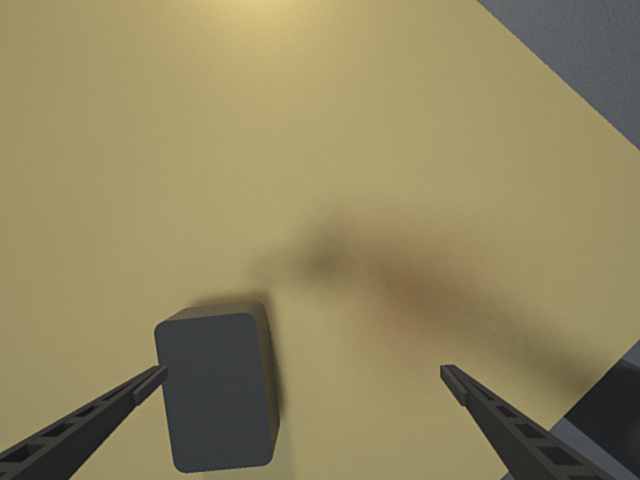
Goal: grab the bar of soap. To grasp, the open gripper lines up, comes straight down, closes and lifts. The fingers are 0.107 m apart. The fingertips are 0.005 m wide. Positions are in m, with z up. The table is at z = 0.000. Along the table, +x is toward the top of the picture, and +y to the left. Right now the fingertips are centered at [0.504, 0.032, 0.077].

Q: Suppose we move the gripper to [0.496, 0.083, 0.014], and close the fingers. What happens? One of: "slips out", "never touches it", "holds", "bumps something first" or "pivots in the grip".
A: holds

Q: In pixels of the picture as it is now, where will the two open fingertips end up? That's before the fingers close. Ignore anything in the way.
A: [139, 332] and [313, 331]

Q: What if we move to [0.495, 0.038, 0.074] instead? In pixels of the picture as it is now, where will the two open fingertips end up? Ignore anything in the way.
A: [157, 388] and [420, 387]

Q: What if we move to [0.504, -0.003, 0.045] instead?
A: [270, 341] and [487, 340]

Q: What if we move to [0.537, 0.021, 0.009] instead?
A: [241, 263] and [416, 262]
